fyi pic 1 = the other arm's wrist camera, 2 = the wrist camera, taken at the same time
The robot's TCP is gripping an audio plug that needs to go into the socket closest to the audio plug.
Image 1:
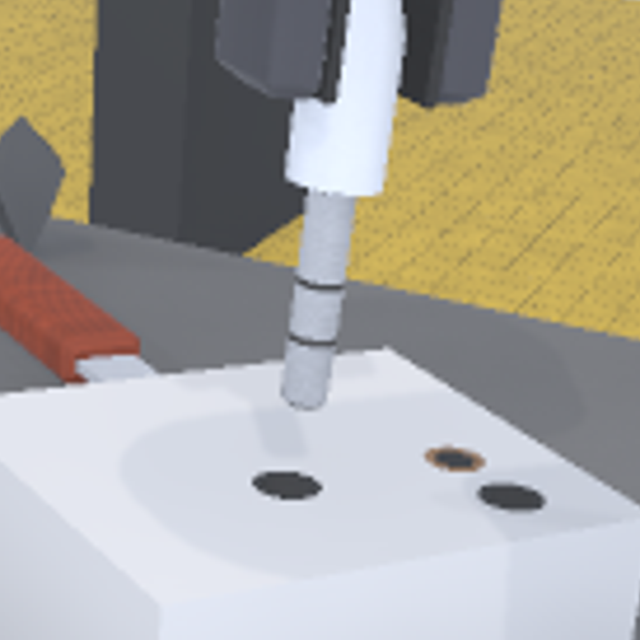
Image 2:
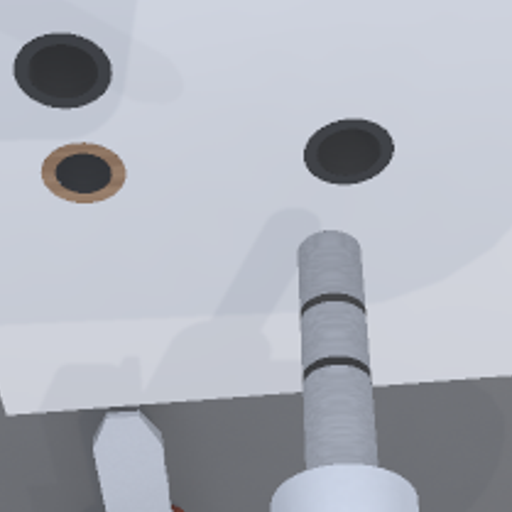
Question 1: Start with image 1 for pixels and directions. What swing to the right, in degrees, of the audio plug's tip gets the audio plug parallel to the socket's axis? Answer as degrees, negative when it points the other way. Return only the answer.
+2.7
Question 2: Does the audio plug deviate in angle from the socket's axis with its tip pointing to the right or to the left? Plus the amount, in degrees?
2.7° left
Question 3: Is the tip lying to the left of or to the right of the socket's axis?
right
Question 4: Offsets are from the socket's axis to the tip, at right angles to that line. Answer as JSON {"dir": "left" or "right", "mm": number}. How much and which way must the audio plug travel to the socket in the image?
{"dir": "left", "mm": 1}
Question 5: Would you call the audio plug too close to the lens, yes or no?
No
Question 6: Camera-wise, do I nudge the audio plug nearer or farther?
nearer
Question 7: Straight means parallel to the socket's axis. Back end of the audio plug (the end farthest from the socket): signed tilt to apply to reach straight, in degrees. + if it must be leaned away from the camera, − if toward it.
-1.7°
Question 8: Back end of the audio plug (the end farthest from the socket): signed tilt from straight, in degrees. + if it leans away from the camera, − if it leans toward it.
1.7°
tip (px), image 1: [302, 404]
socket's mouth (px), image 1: [287, 485]
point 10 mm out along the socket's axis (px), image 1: [293, 415]
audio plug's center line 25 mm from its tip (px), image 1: [328, 220]
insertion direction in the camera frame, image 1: [-0.11, 0.85, 0.51]
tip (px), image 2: [328, 244]
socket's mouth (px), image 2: [348, 152]
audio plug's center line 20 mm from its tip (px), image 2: [338, 408]
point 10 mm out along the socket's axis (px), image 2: [359, 221]
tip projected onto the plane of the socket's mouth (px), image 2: [319, 173]
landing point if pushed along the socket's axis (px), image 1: [296, 474]
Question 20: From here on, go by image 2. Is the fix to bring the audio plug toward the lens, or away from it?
Toward the lens, 2 mm.
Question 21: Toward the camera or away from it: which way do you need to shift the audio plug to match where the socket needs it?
Toward
